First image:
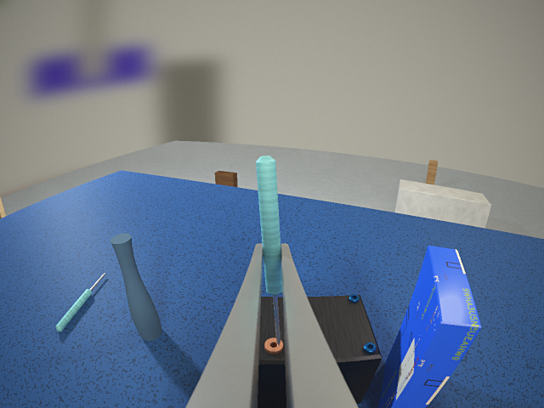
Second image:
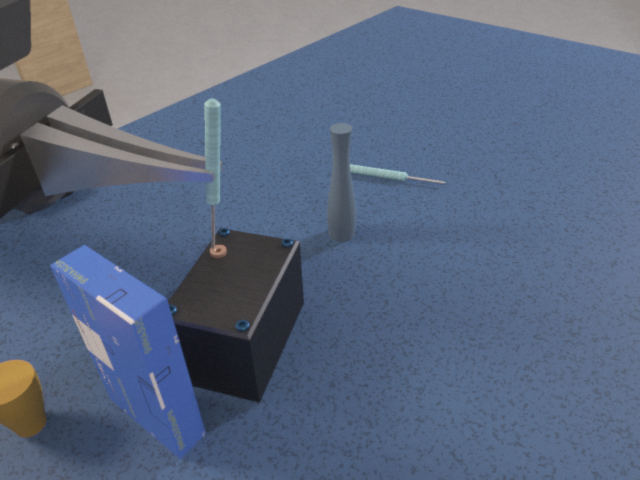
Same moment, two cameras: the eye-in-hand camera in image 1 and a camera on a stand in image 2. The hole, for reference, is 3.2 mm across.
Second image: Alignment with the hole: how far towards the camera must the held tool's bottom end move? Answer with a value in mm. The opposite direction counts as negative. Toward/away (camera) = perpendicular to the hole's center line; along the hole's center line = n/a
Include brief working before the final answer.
The second image: tip at x=213, y=250, hole at x=218, y=249
The first image: tip at x=278, y=345, hole at x=273, y=344
Let g be the gap along the axis, d the offset away from the second image's camera, and s the offset to the right in the second image
s ≈ -2.6 mm
In the second image it looks 0.2 mm out along the axis: 0.78 g + 0.63 d = 0.2
In the first image it looks -0.6 mm out along the axis: 0.63 g - 0.41 d + 0.66 s = -0.6
Solving: g = 1.1 mm, d = -1.0 mm
Answer: -1.0

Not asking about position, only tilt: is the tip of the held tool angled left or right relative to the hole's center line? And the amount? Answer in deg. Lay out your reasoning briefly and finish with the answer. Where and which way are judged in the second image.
Tip at x=213, y=250
50 mm back along its center line: x=212, y=170
If it were straight, that would be at x=197, y=171
The difference has a component of 15.3 px right
At about 2.11 px/mm, that's 15.3 / 2.11 = 7.3 mm
Its rear end leans asin(7.3 / 50) = 8° that way, so its tip points left
Answer: Left, 8°

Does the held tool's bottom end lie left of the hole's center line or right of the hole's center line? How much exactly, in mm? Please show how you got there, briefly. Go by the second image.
Tip at x=213, y=250, hole at x=218, y=249
Gap along the axis ≈ 1.1 mm
Pushed straight in, it lands at x=213, y=252
Its miss has a component of 5.0 px left
Scale that way ≈ 1.88 px/mm
Offset = 5.0 / 1.88 = 2.7 mm
Answer: Left, 2.7 mm
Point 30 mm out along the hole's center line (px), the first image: x=274, y=299
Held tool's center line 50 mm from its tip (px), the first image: x=271, y=250
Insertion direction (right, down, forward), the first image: [0.00, 0.93, 0.38]
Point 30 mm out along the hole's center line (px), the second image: x=209, y=204
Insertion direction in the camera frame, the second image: [0.03, 0.78, 0.63]
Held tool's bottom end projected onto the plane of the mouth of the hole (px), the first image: x=278, y=347

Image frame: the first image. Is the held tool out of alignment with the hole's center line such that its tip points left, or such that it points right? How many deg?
Right, 4°

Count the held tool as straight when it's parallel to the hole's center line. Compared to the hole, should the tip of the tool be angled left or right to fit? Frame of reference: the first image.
Left.
